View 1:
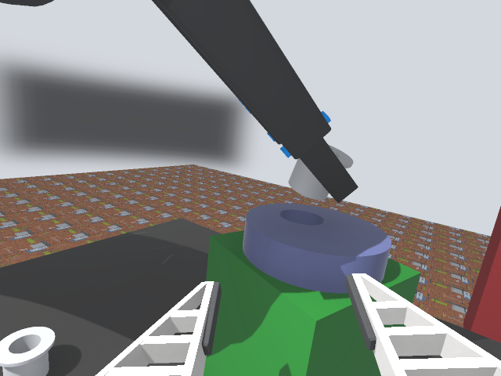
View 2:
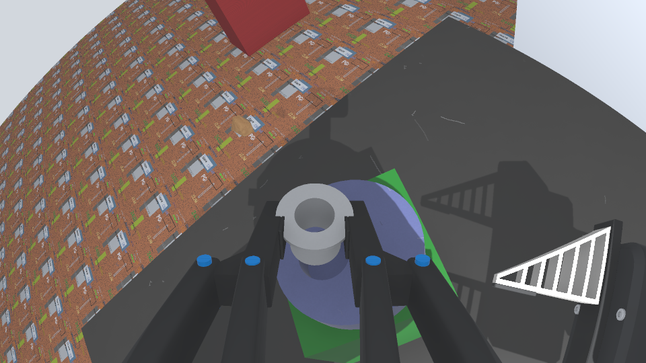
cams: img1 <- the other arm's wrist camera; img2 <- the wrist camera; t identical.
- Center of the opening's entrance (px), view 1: (301, 216)
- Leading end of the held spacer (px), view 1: (307, 188)
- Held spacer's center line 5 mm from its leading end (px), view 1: (311, 180)
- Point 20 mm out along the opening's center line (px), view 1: (307, 182)
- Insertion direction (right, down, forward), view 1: [-0.11, 0.97, 0.22]
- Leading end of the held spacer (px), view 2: (315, 242)
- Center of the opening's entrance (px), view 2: (323, 254)
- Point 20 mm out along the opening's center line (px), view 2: (310, 239)
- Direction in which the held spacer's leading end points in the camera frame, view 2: [0.00, 0.59, 0.81]
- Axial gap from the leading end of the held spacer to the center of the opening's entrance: 16.7 mm
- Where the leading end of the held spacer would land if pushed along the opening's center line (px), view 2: (326, 254)
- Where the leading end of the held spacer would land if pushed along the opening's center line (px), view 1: (302, 217)

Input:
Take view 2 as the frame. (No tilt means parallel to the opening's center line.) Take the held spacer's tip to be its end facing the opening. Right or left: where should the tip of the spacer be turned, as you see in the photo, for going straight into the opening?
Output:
right

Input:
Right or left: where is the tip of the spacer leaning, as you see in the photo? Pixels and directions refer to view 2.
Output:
left

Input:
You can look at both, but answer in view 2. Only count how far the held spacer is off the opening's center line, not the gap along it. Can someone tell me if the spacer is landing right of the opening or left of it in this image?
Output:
It's landing right of it.

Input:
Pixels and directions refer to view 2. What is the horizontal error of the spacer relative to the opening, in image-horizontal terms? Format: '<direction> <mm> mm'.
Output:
right 1.3 mm

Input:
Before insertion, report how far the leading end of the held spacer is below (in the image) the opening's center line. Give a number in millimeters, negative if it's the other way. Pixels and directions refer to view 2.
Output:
0.0

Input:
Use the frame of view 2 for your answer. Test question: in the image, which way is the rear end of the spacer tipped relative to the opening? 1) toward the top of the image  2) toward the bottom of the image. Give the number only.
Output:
1

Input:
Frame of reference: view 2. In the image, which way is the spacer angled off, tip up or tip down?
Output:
Tip down

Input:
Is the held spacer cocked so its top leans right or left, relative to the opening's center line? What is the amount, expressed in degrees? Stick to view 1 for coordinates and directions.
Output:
14 deg right

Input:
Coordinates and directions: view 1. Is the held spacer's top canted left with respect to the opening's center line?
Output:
No
